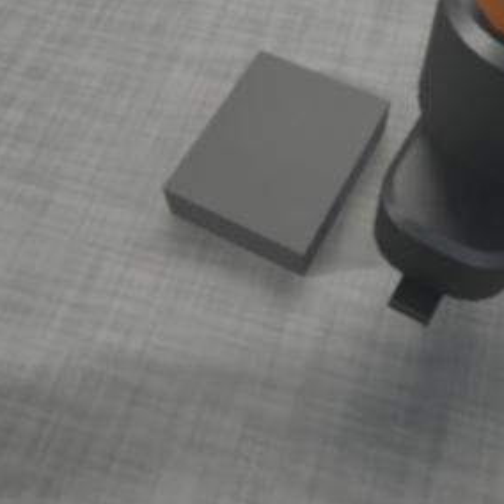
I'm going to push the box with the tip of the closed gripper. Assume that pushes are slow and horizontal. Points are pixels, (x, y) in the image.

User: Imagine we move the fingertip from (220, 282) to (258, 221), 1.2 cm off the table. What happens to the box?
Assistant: It slides along with almost no turn.
